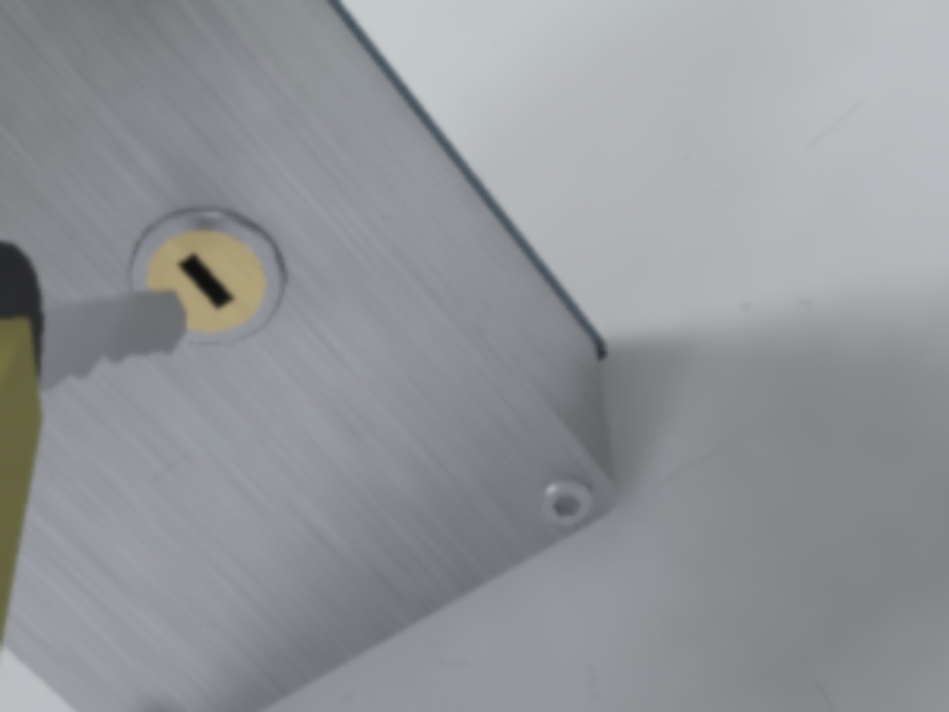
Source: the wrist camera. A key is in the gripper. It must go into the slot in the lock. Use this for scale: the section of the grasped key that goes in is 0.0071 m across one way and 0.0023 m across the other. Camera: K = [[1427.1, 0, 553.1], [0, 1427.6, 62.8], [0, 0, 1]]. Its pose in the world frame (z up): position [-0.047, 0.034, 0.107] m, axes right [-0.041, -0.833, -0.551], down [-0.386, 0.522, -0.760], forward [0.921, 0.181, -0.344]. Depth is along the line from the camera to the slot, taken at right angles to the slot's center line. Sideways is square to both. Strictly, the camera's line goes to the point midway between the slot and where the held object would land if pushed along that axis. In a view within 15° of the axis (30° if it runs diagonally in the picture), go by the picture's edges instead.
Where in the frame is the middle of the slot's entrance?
(206, 281)
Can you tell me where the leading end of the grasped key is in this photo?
(176, 321)
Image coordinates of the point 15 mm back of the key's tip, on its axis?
(105, 335)
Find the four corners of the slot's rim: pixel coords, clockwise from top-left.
(175, 263), (194, 252), (236, 298), (217, 310)
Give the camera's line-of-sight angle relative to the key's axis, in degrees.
26°
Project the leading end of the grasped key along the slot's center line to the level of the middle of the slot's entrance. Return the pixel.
(193, 272)
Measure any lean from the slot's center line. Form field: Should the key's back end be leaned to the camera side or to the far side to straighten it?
The back end should be leaned 21° to the far side.
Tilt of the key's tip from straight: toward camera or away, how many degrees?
Away, 21°
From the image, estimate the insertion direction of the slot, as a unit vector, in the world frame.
[1.00, 0.02, 0.00]
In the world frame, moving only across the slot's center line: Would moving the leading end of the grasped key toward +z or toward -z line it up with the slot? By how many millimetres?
-z, 2 mm
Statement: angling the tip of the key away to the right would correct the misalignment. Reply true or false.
false
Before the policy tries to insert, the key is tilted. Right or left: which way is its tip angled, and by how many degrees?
Right, 23 degrees
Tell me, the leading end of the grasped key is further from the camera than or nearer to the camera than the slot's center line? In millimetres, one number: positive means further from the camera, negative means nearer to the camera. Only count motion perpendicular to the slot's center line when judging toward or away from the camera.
-1
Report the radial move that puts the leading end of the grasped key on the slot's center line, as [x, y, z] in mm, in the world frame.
[0.0, -0.5, -1.7]
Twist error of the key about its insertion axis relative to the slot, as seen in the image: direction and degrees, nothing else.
clockwise 34°
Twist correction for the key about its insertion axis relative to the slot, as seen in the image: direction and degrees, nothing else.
counterclockwise 34°
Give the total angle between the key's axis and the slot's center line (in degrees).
31°
